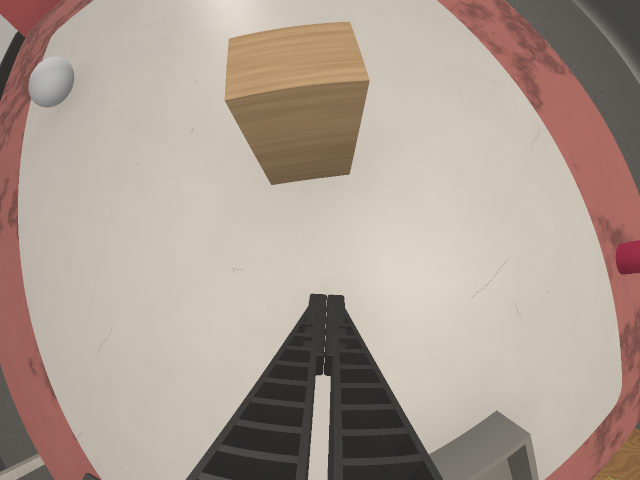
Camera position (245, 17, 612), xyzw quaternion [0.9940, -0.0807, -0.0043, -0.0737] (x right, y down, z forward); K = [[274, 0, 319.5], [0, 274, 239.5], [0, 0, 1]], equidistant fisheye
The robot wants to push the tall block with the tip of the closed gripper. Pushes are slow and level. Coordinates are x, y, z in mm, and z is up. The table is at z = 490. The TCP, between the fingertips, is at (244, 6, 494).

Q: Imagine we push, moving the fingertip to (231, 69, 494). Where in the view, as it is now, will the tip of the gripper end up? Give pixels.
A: (276, 173)

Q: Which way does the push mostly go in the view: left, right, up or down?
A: up

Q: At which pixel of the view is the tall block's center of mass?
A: (301, 116)

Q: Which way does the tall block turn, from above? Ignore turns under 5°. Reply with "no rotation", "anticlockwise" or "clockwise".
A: clockwise

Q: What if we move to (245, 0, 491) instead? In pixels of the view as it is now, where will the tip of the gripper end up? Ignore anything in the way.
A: (332, 316)
